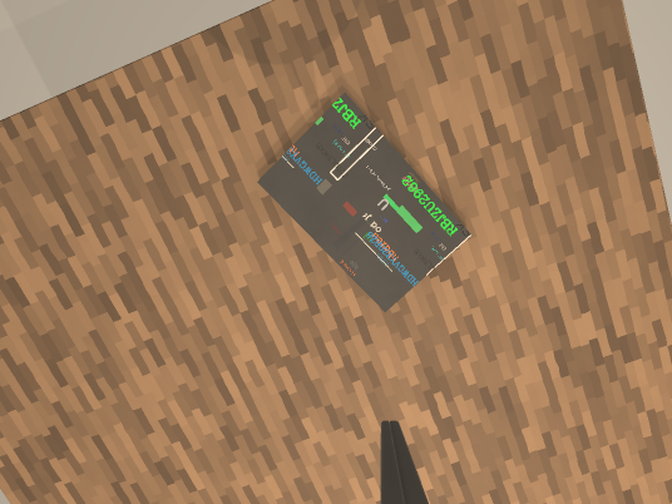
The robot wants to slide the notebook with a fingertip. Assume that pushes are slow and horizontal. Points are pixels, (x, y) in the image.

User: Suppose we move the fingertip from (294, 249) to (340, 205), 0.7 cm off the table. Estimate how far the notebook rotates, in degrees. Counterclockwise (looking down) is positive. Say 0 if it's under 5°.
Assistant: -13
